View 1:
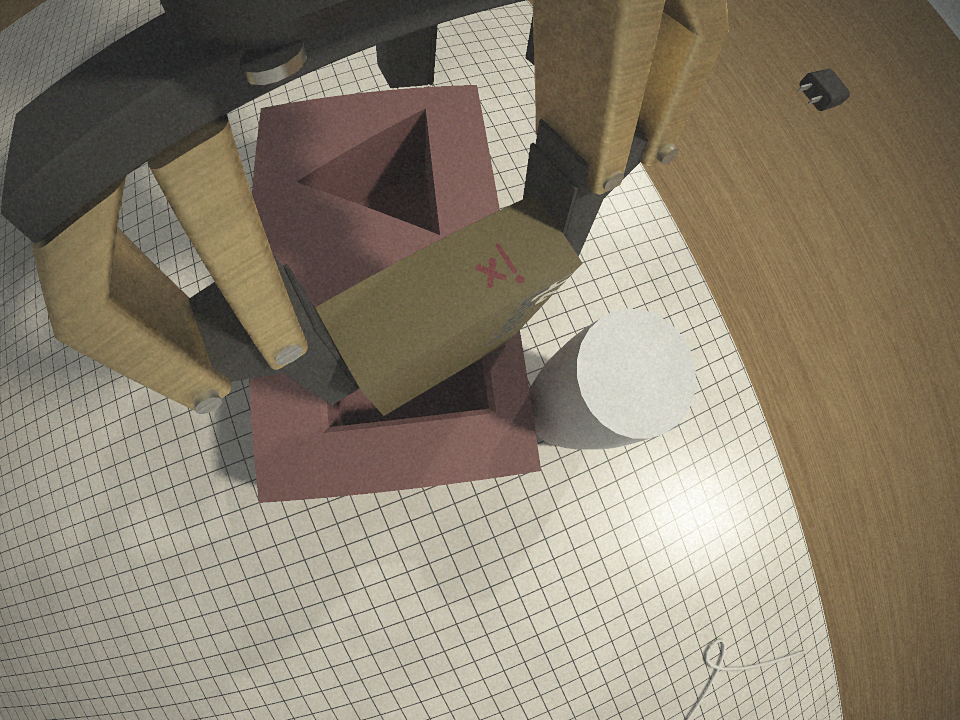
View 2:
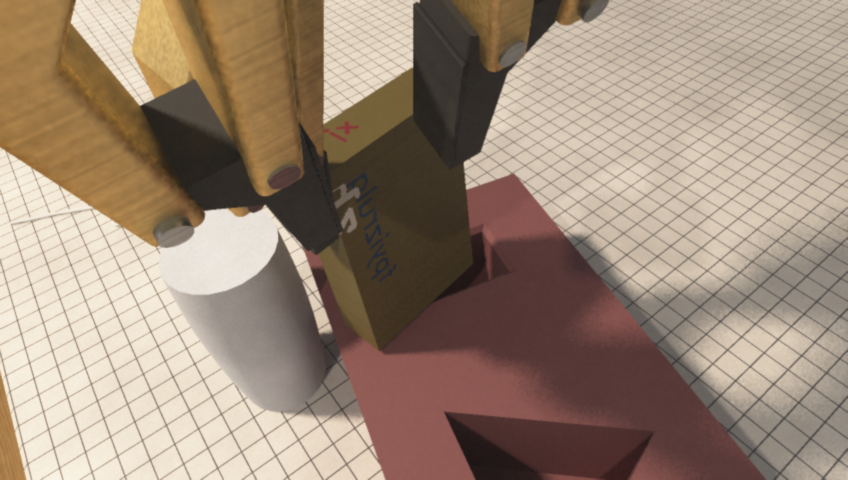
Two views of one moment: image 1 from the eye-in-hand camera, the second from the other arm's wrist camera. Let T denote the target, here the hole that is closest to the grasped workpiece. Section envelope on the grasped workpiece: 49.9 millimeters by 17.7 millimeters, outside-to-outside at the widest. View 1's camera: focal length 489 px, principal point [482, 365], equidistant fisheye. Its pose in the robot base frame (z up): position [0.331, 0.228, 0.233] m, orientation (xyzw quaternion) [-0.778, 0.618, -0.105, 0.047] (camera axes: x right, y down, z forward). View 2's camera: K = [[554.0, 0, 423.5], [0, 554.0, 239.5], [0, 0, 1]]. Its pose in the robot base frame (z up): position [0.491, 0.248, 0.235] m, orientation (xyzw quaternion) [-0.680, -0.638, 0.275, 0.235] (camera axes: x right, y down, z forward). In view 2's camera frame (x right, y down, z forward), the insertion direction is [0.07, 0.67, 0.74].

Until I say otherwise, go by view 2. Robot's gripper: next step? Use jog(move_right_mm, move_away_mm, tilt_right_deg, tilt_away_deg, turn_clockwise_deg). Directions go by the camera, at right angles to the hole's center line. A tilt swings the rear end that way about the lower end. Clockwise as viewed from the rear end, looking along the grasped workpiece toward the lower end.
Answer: jog(8.3, 10.7, 3, -2, 24)
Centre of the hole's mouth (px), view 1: [404, 383]
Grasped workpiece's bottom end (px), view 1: [433, 356]
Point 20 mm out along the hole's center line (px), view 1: [401, 372]
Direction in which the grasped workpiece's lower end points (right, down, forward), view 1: [-0.15, 0.16, 0.98]
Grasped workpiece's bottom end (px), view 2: [411, 293]
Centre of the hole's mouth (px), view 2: [430, 271]
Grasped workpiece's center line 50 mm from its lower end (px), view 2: [388, 192]
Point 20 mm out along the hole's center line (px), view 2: [427, 236]
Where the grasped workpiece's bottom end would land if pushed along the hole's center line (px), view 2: [411, 296]
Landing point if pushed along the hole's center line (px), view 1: [433, 357]

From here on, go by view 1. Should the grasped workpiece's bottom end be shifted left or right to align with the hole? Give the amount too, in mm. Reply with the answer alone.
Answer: Left, 10 mm

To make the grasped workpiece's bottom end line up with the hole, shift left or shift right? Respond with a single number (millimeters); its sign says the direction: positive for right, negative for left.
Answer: -10
